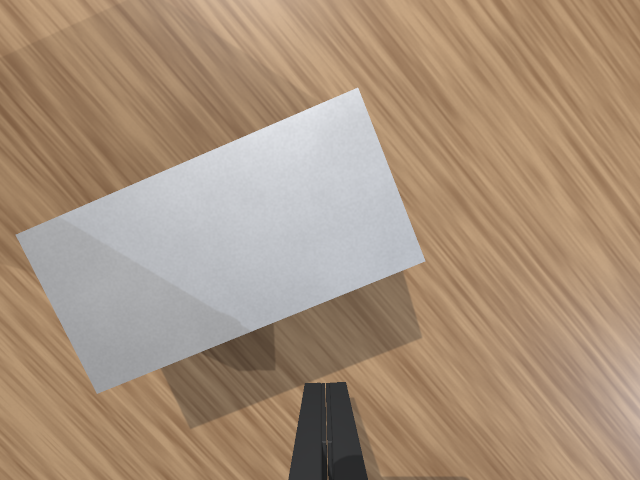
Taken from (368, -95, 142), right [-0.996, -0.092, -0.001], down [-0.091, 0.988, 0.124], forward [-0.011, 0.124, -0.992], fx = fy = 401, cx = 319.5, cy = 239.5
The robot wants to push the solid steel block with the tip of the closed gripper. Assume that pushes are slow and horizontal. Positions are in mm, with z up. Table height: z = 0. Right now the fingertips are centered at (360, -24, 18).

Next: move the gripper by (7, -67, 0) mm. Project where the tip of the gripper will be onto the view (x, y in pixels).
(323, 202)

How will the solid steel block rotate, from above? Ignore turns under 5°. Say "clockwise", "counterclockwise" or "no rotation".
counterclockwise
